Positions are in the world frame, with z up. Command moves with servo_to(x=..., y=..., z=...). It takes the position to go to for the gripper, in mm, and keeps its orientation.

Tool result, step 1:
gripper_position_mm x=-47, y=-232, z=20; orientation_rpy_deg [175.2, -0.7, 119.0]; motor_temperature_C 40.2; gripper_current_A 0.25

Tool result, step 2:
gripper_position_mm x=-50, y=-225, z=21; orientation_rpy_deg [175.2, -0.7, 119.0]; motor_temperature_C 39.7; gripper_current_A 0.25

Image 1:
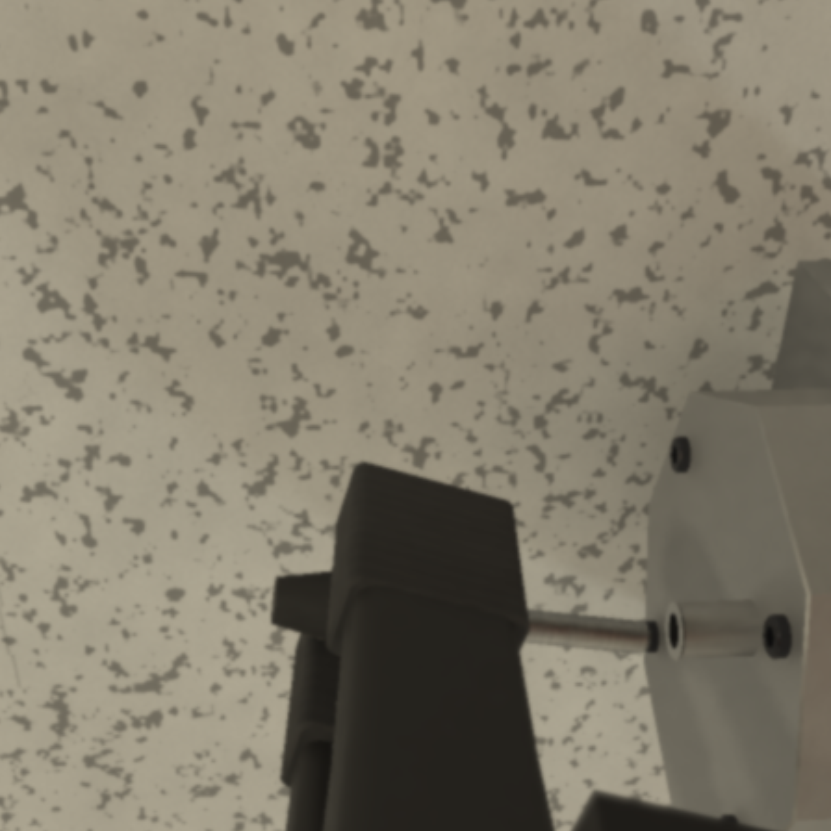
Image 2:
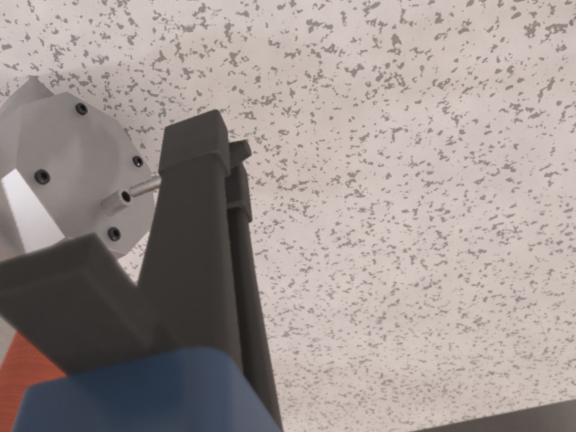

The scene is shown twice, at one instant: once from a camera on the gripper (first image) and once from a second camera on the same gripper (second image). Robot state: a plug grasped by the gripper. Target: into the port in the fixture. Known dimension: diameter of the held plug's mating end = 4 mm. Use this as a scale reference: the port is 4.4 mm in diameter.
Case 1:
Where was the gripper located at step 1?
x=-47, y=-232, z=20
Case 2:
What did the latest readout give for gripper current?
0.25 A
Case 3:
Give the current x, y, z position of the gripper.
x=-50, y=-225, z=21
